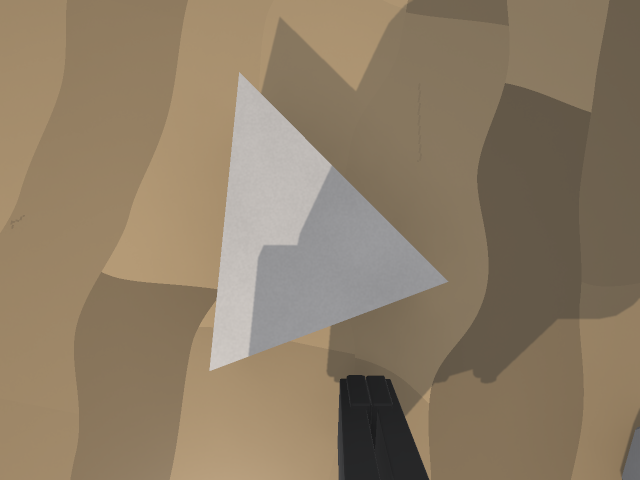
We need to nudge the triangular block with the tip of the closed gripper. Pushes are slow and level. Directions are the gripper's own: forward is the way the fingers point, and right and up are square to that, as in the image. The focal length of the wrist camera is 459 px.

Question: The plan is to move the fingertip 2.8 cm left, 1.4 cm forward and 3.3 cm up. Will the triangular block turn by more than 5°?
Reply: Yes

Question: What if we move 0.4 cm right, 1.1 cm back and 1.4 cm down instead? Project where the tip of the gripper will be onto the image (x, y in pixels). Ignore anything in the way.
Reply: (379, 476)
